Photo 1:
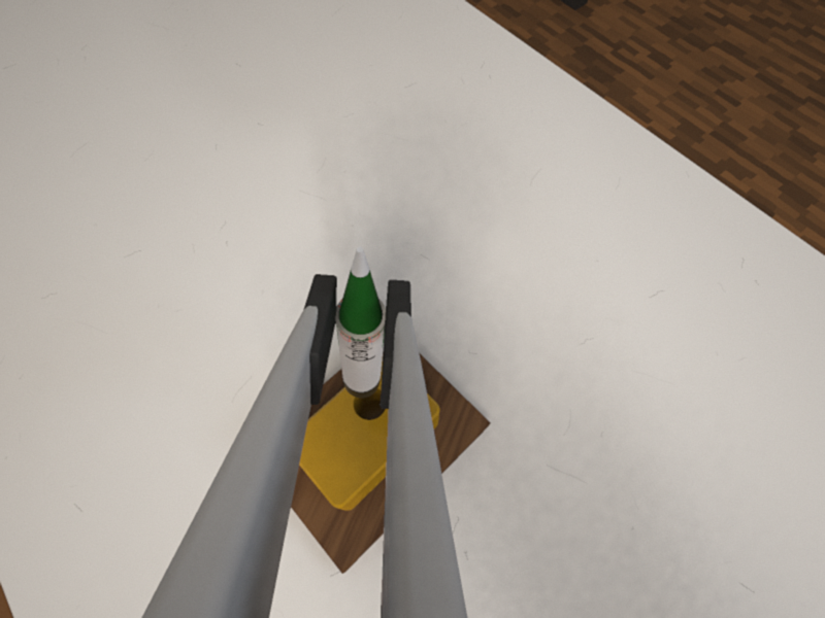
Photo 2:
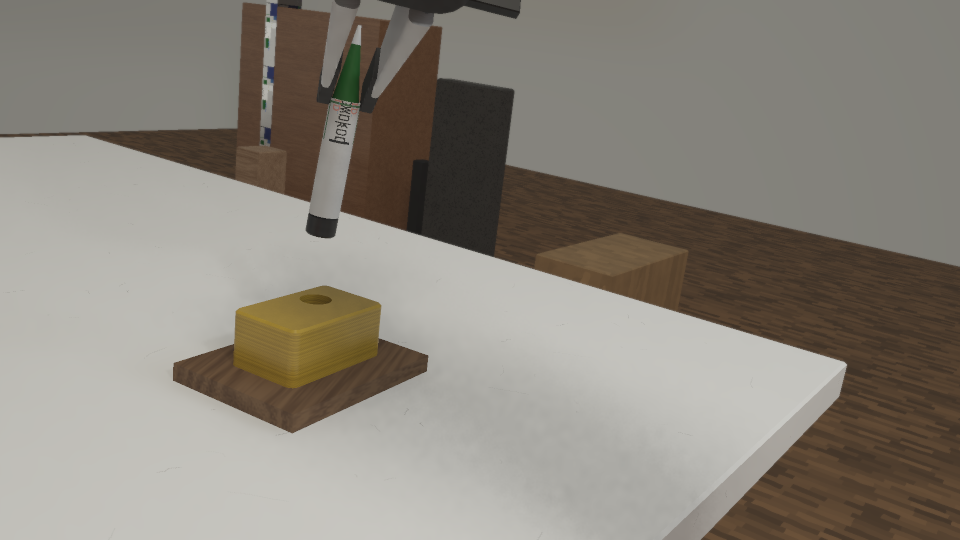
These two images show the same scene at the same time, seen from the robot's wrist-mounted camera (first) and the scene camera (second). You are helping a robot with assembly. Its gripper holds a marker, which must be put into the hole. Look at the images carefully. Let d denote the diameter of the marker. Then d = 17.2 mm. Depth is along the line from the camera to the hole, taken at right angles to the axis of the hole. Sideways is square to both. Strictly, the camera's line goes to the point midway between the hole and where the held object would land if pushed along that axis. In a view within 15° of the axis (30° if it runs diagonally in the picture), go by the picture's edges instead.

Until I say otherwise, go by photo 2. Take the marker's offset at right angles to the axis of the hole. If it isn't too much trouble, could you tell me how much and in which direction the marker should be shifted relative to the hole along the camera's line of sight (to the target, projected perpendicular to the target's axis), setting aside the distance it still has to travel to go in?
1.3 mm toward the camera
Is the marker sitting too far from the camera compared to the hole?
Yes
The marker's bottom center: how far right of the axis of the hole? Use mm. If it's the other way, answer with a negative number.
-0.1
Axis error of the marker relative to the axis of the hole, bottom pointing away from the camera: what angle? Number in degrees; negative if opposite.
-1
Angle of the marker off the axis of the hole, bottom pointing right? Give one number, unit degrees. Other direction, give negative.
-7
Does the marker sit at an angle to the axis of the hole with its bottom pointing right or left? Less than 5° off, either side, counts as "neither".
Left
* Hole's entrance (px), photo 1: x=369, y=403
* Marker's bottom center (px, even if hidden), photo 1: x=361, y=380
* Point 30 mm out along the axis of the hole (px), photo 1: x=363, y=388
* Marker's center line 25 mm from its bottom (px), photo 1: x=361, y=364
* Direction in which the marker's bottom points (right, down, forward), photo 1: [-0.08, 0.42, 0.90]
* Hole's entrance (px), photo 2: x=315, y=299
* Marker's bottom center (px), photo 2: x=320, y=234
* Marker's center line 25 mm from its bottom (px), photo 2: x=328, y=192
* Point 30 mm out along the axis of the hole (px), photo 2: x=319, y=249
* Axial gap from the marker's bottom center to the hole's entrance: 38.8 mm
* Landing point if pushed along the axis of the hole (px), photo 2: x=315, y=298
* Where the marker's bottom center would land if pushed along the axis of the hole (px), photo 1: x=370, y=400
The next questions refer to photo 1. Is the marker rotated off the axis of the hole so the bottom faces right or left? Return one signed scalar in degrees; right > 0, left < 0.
-6
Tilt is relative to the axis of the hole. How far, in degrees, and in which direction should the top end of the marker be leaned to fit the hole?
6° to the left
